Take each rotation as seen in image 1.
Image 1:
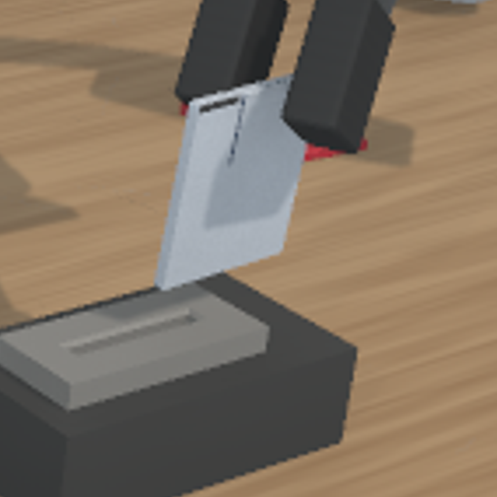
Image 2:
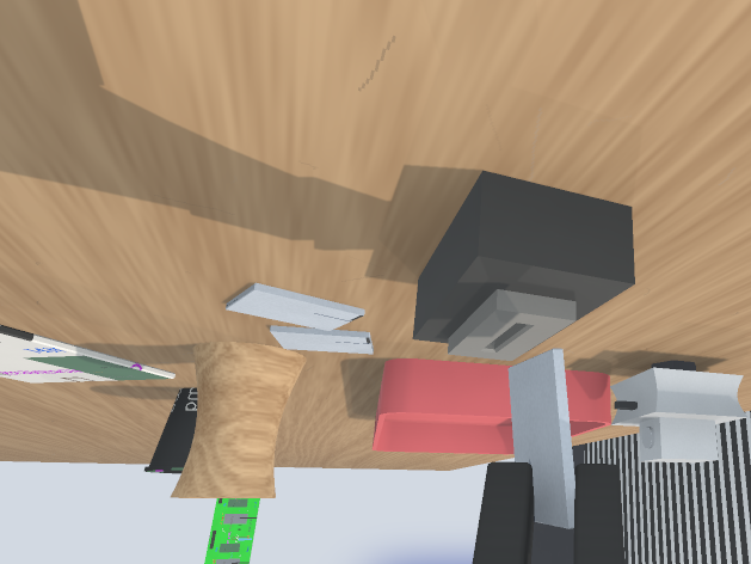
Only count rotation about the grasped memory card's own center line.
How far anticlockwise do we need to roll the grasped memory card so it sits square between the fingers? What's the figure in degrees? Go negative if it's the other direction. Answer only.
27
